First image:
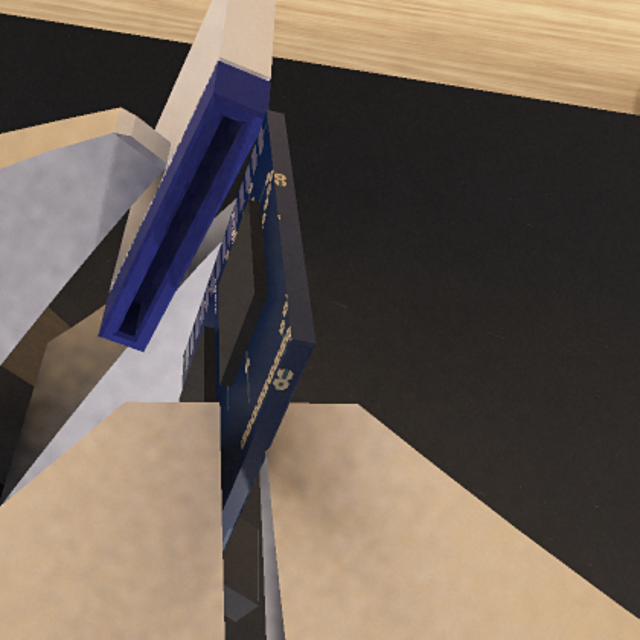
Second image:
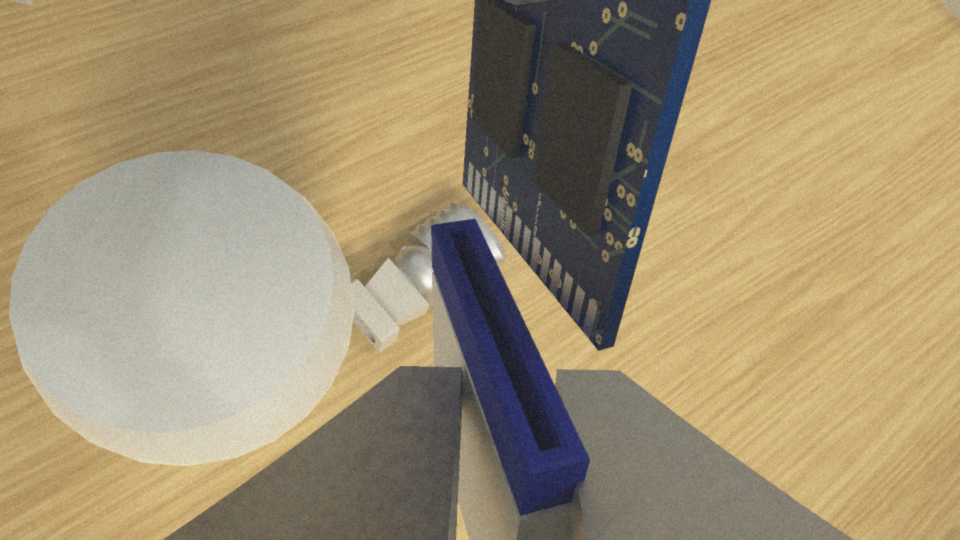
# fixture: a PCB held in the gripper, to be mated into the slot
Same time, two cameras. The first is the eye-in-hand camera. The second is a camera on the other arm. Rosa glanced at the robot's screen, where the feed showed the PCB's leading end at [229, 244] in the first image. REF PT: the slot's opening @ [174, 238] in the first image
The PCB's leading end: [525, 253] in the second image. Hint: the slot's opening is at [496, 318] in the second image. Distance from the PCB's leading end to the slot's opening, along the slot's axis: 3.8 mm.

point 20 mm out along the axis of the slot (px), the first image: [148, 379]
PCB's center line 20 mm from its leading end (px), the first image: [233, 389]
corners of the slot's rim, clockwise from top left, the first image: [223, 117], [242, 125], [133, 339], [117, 333]
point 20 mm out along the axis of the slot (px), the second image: [509, 141]
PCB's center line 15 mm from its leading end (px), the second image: [545, 116]
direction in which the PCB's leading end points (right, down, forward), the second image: [-0.08, 0.80, 0.60]
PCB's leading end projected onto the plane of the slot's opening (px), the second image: [522, 281]
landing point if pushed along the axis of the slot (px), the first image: [231, 221]
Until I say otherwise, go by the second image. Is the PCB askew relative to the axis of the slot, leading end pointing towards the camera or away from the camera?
towards
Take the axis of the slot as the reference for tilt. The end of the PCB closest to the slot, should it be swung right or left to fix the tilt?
It should be swung right.
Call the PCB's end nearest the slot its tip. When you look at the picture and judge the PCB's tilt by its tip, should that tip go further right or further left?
The tip should go further right.
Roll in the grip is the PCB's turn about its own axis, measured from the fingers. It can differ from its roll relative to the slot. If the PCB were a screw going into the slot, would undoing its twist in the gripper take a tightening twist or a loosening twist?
It would take a loosening twist of 15 degrees.
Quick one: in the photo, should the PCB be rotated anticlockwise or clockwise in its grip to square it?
It should be rotated anticlockwise in its grip.
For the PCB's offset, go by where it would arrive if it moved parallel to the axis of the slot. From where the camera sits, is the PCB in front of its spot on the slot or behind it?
behind
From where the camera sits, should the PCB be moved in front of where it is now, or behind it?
in front
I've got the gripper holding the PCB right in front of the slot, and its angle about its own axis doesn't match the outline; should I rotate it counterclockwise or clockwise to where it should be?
Rotate it 7° clockwise.
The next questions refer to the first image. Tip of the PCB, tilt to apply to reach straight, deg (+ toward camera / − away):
3°
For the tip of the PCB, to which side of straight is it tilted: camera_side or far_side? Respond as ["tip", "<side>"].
["tip", "far_side"]
